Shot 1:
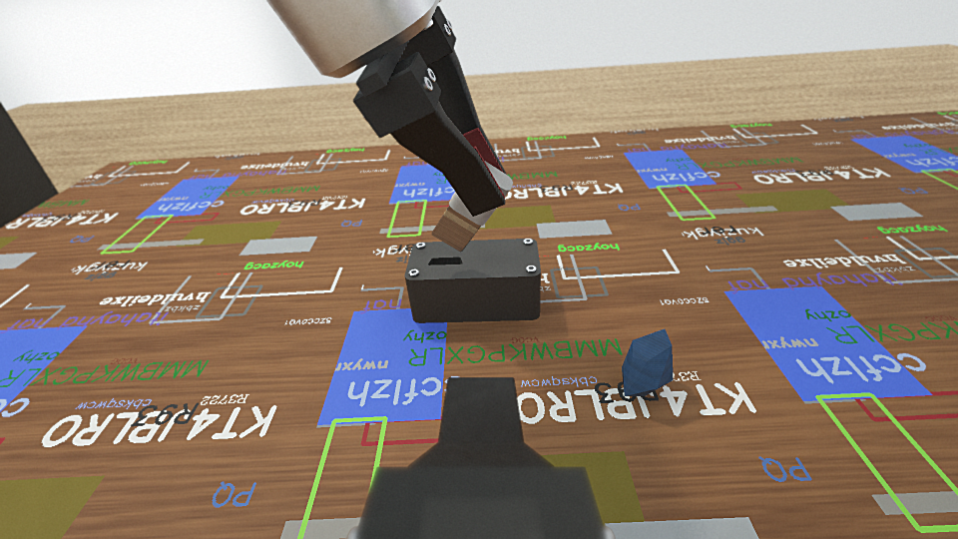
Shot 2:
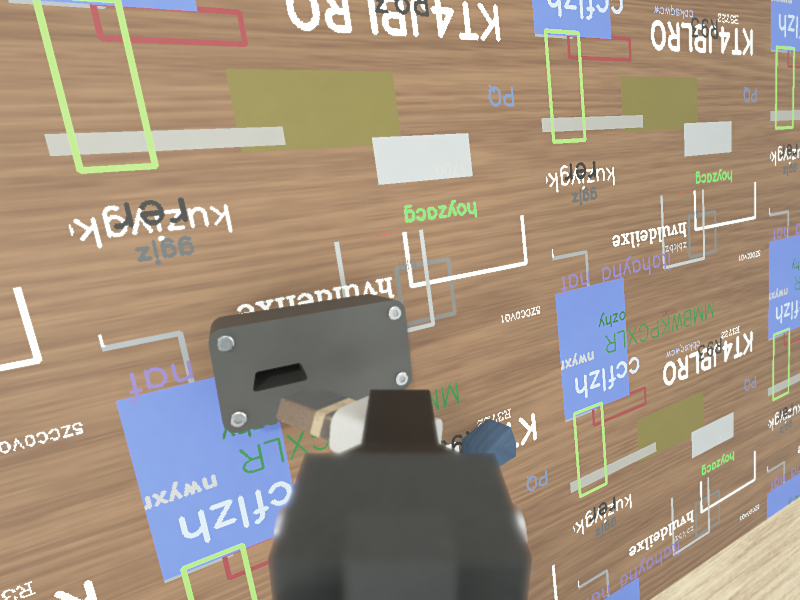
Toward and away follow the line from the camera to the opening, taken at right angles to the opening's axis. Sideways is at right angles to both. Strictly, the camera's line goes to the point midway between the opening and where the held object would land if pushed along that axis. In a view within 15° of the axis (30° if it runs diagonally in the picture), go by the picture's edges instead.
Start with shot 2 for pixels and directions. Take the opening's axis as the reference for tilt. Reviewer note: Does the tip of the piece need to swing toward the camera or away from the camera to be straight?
The tip needs to swing 20° away from the camera.
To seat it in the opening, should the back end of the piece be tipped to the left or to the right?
left
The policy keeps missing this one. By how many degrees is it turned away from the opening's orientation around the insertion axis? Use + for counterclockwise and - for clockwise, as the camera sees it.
-10°
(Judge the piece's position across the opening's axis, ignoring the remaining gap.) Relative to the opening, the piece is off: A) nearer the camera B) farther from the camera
B
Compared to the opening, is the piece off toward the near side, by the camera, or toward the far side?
Toward the far side, 6 mm.
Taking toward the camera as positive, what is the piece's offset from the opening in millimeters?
-6 mm
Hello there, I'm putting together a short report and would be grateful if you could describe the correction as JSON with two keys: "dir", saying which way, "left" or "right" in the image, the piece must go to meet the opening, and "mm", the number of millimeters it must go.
{"dir": "left", "mm": 2}
